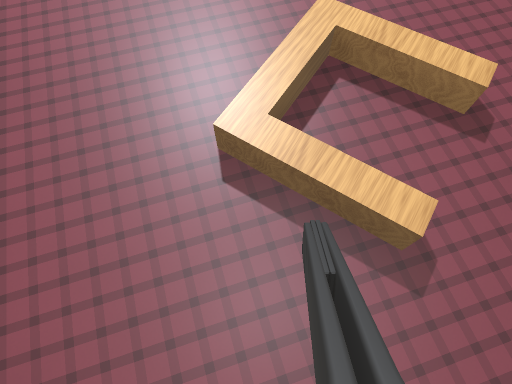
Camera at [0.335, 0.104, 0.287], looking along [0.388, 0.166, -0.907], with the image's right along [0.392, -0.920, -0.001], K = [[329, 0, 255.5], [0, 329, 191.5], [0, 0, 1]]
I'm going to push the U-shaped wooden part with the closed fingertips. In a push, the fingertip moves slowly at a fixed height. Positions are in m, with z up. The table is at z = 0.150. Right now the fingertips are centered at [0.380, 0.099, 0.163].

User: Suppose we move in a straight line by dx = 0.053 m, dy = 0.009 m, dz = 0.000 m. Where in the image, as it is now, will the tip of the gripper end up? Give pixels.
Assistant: [333, 125]

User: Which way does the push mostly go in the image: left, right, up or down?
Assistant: up

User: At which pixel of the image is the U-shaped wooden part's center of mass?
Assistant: [337, 97]

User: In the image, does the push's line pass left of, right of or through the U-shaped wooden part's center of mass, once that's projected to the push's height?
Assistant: Through it

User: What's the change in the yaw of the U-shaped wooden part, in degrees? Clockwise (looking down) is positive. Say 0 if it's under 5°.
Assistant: 0
